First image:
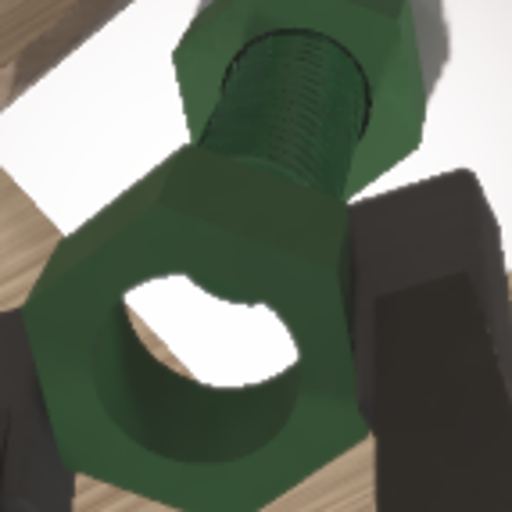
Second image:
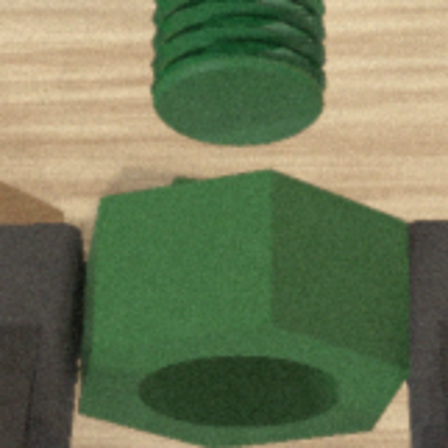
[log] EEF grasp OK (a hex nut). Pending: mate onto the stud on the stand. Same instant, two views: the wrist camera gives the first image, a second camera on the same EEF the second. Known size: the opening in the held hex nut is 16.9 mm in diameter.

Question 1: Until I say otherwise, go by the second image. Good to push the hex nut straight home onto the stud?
Yes. It's lined up and straight, so push it straight on.
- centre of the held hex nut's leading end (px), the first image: (220, 298)
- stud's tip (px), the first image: (245, 234)
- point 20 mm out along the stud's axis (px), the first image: (210, 330)
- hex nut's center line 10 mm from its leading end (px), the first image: (201, 352)
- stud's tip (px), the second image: (238, 108)
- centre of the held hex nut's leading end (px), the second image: (241, 244)
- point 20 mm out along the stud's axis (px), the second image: (238, 316)
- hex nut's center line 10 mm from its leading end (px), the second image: (240, 352)
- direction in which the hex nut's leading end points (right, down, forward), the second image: [0.00, -0.90, 0.44]
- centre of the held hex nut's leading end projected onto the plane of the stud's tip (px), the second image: (241, 107)
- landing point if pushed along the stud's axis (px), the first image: (244, 236)
